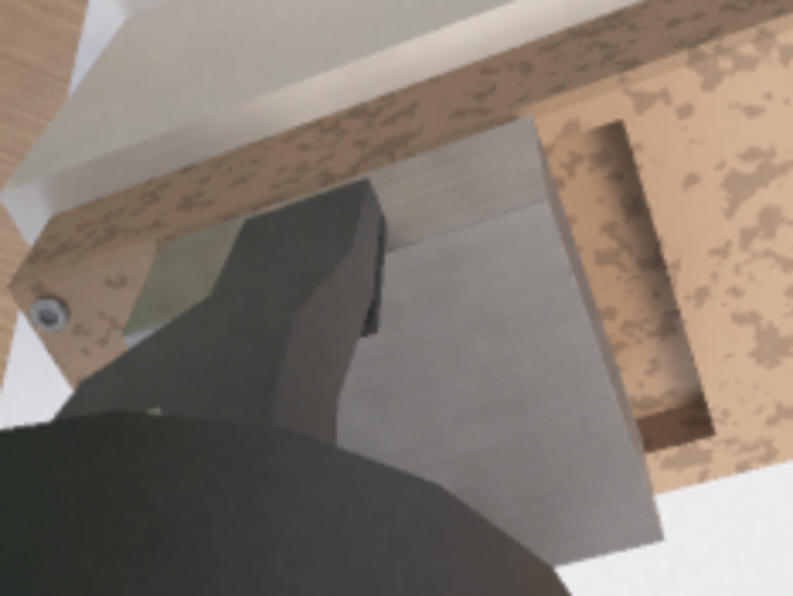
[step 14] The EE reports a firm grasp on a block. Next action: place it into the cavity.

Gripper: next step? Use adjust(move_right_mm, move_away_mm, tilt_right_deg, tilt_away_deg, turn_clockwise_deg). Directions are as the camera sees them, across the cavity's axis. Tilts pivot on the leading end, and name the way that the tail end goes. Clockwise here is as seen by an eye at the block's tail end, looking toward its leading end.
adjust(12.3, 2.4, 0, 0, 0)

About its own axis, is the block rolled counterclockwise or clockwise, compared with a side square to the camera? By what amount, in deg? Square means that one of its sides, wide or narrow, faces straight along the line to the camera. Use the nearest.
counterclockwise, 22 deg
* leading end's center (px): (409, 340)
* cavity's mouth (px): (488, 345)
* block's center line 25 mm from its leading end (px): (405, 439)
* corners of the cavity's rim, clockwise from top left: (242, 247), (622, 118), (716, 435), (383, 524)
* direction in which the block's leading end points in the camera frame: [0.06, -0.54, 0.84]
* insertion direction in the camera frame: [0.06, -0.54, 0.84]
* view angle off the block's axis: 33 deg
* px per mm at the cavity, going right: 6.4
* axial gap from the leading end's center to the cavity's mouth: 2.0 mm
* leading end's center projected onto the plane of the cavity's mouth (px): (409, 333)
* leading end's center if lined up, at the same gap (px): (489, 352)
